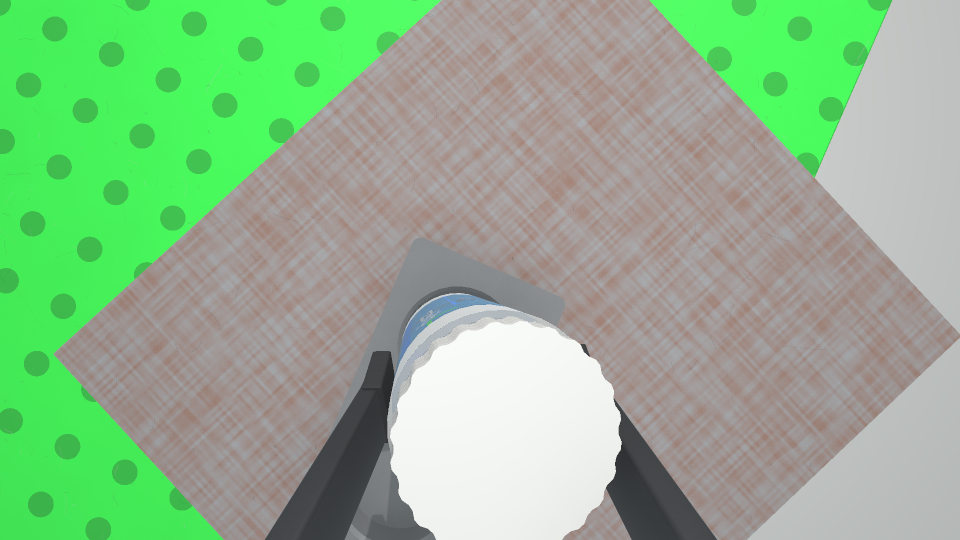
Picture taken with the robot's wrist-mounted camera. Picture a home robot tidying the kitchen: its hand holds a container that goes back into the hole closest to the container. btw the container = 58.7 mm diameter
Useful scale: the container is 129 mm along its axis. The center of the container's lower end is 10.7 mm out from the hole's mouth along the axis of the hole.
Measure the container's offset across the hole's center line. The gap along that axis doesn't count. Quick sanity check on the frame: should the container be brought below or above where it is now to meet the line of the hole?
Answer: Below
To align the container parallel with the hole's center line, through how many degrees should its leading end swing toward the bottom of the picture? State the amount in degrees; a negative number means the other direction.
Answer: -0.2
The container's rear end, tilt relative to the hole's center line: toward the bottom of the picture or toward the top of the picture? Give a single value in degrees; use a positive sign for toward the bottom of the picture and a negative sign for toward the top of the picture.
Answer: -0.2
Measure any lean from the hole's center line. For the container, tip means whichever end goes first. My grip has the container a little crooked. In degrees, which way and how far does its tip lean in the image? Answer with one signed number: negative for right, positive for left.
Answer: 8.5°
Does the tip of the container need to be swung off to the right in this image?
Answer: Yes.
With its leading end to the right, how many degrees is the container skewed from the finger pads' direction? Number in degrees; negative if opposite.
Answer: -8.5
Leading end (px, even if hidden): [456, 347]
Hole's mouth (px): [457, 346]
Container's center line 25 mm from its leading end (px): [461, 355]
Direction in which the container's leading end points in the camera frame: [-0.16, 0.02, 0.99]
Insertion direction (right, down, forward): [-0.01, 0.01, 1.00]
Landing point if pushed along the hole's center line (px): [457, 343]
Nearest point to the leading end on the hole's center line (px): [456, 349]
